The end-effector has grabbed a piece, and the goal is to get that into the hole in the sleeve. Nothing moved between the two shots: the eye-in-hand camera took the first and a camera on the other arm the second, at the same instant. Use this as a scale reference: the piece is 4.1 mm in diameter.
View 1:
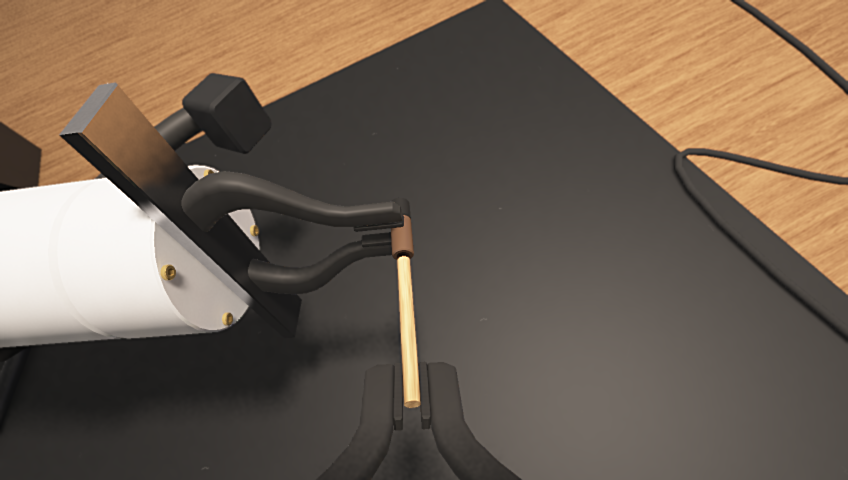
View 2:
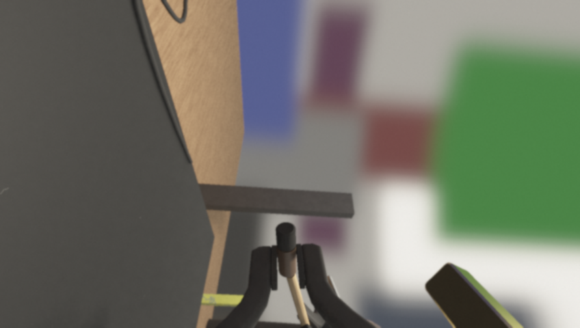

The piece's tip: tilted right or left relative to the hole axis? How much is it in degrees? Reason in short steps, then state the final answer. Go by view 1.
Tip at (403, 260)
30 mm back along its center line: (408, 339)
If it were straight, that would be at (409, 347)
The difference has a component of 0.6 px left
At about 3.54 px/mm, that's 0.6 / 3.54 = 0.2 mm
Its back end leans asin(0.2 / 30) = 0° that way
=> 0 deg
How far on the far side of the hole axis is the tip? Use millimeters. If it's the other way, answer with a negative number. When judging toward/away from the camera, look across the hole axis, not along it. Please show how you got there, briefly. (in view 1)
View 1: tip at (403, 260), hole at (403, 255)
View 2: tip at (290, 273), hole at (287, 270)
Let g be the gap along the axis, d the offset away from view 1's camera, and s the offset to the right in view 1
s ≈ 0.0 mm
In view 1 it looks 1.7 mm out along the axis: 0.82 g + 0.57 d = 1.7
In view 2 it looks 1.0 mm across the axis (right is positive): -0.99 d - 0.16 s = 1.0
Solving: g = 2.8 mm, d = -1.0 mm
=> -1.0
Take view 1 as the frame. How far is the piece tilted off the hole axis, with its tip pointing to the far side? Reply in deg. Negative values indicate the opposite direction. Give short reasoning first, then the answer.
If it were straight, the piece would be seen about 56° from end-on
It's seen about 47° from end-on
Its back end leans 56 - 47 = 9° to the near side, so its tip points to the far side
=> 9
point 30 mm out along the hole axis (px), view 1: (408, 339)
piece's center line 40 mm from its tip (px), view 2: (304, 322)
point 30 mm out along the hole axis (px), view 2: (289, 311)
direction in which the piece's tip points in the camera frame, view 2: [-0.18, -0.82, -0.55]
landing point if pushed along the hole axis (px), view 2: (290, 269)
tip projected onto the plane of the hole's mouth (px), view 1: (403, 254)
